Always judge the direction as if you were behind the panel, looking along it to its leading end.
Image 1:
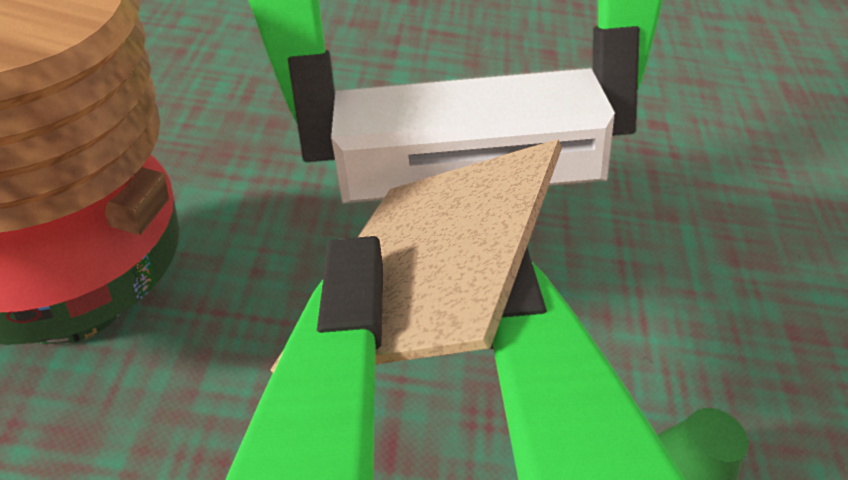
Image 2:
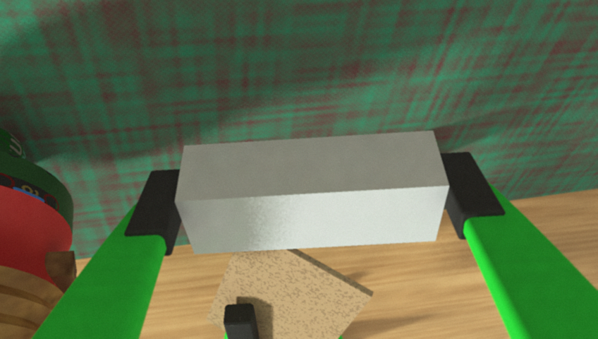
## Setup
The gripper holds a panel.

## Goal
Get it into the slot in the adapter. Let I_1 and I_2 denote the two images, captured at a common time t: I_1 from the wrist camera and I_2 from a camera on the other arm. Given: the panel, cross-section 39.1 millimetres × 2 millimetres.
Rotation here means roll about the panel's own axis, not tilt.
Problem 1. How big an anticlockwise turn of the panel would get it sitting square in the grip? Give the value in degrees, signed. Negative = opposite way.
-24
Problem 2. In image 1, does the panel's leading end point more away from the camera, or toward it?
Away
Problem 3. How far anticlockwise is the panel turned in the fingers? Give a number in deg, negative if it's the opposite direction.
+24
